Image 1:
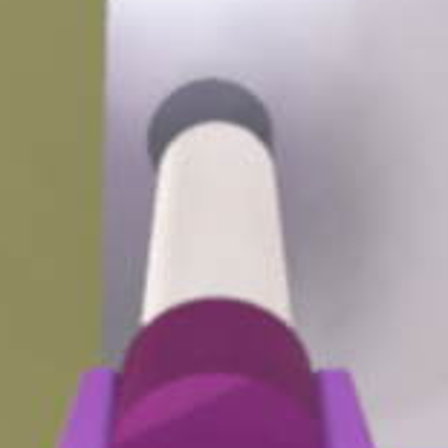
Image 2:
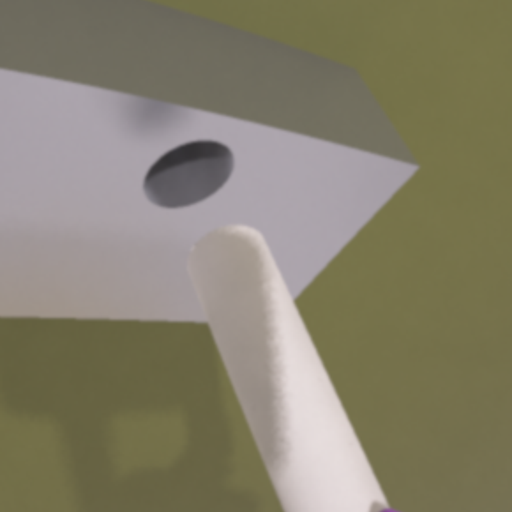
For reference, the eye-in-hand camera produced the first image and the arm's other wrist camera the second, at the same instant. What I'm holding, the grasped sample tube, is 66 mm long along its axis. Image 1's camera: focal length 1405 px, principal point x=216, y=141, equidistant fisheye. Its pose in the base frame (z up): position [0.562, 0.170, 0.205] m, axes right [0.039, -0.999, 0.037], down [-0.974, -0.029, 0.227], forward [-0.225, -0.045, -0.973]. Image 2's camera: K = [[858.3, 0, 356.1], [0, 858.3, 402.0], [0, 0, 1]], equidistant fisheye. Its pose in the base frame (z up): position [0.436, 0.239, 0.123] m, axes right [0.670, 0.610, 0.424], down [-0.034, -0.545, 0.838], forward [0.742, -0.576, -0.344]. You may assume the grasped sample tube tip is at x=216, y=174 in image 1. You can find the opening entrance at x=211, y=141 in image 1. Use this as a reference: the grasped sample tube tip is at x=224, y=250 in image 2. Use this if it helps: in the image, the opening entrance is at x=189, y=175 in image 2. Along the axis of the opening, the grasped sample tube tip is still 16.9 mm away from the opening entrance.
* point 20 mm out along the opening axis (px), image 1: x=217, y=181
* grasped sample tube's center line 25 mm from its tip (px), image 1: x=216, y=256
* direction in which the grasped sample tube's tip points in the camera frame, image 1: [0.00, -0.30, 0.95]
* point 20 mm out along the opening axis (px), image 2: x=230, y=265
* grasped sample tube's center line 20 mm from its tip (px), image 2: x=266, y=350
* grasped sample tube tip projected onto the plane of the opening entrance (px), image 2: x=189, y=175
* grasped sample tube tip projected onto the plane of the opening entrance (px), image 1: x=211, y=141

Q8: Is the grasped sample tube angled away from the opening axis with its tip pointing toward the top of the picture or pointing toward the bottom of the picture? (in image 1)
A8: up

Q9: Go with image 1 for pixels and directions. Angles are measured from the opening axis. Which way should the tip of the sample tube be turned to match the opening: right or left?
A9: Left

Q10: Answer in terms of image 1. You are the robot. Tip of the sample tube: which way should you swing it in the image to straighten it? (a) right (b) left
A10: b

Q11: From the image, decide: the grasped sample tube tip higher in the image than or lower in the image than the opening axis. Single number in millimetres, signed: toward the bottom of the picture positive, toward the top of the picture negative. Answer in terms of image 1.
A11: -0.1
